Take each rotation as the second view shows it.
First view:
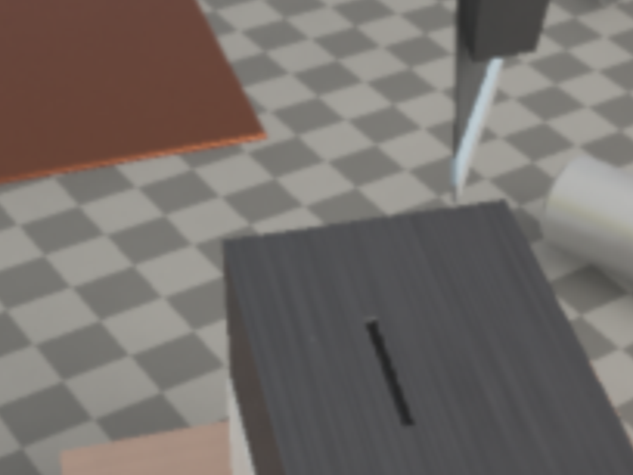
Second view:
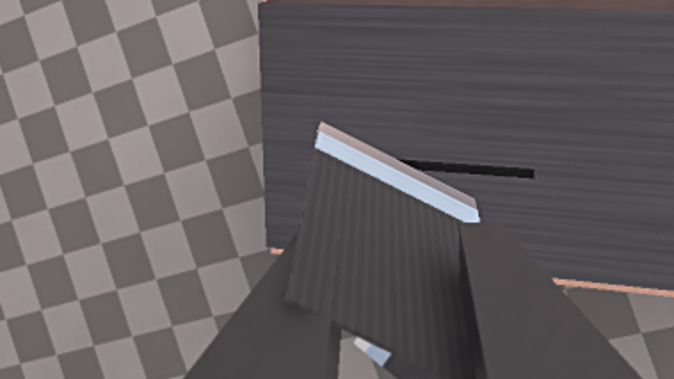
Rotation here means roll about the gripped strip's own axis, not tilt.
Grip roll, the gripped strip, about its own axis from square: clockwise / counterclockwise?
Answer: clockwise

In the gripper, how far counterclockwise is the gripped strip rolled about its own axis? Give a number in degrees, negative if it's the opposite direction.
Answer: -30
